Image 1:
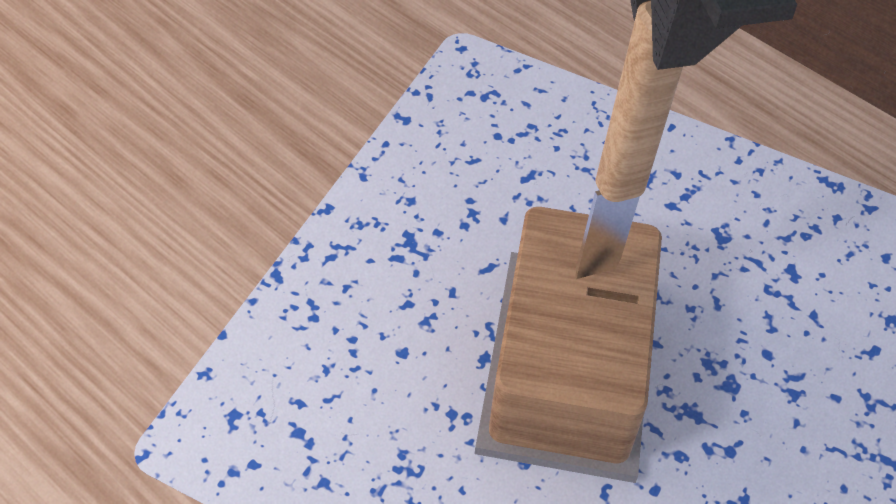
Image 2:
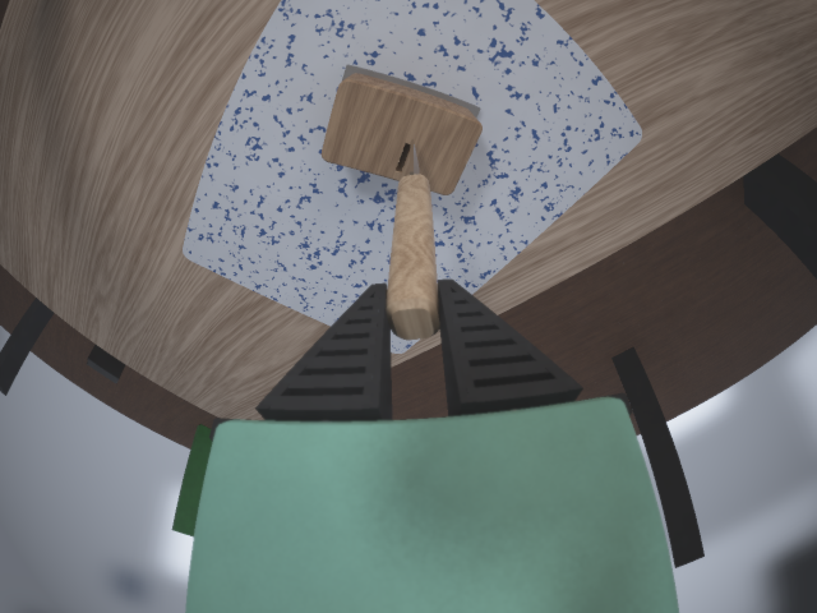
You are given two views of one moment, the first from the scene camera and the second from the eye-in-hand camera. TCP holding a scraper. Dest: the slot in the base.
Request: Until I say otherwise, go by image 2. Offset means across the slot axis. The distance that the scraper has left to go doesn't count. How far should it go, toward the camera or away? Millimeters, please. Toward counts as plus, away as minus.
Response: -6.2 mm

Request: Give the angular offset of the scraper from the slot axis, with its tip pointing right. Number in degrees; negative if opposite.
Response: 2

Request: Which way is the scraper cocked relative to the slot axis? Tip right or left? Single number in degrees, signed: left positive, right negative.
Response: -2

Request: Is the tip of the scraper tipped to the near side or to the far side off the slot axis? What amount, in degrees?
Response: 0 degrees

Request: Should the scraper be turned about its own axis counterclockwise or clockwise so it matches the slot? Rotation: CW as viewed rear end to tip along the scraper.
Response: clockwise

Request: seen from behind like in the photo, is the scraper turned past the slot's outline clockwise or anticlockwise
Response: anticlockwise

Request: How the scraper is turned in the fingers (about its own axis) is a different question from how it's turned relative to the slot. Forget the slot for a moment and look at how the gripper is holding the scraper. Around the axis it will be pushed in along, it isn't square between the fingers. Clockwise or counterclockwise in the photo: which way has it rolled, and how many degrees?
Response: counterclockwise, 8 degrees
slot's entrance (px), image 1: (613, 294)
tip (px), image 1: (595, 272)
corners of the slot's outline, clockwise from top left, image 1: (588, 286), (638, 295), (638, 303), (587, 294)
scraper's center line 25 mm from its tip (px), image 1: (605, 237)
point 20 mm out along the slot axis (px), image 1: (620, 266)
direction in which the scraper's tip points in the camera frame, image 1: [-0.05, 0.58, 0.82]
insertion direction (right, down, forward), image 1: [-0.04, 0.60, 0.80]
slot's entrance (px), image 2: (403, 158)
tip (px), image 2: (415, 152)
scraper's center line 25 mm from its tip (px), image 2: (415, 165)
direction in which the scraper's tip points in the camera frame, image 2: [0.02, -0.72, 0.69]
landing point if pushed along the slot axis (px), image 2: (414, 149)
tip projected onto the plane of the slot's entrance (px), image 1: (593, 281)
